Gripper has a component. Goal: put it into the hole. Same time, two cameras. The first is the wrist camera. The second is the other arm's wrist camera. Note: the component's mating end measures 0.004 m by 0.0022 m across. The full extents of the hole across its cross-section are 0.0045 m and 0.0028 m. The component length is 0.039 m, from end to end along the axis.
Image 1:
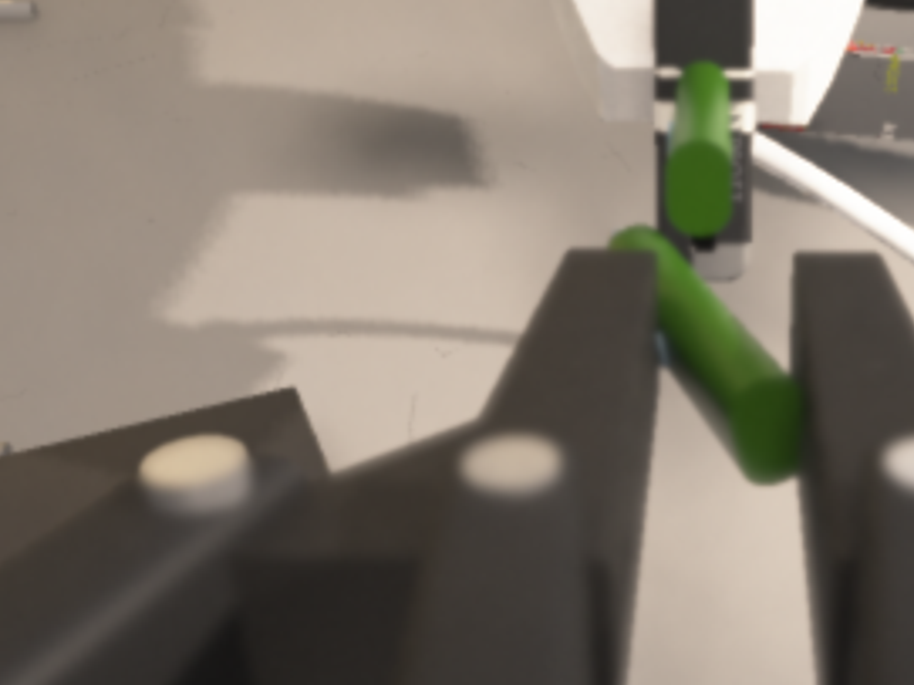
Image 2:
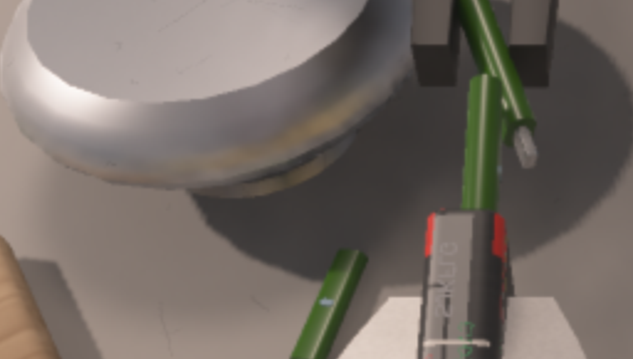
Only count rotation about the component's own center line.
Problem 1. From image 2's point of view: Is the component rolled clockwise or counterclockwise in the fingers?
Clockwise
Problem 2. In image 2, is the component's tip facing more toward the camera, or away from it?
Toward
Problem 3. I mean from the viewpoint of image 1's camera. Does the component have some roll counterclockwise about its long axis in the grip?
Yes
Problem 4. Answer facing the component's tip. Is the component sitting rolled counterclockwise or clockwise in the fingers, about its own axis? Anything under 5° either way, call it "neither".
Clockwise
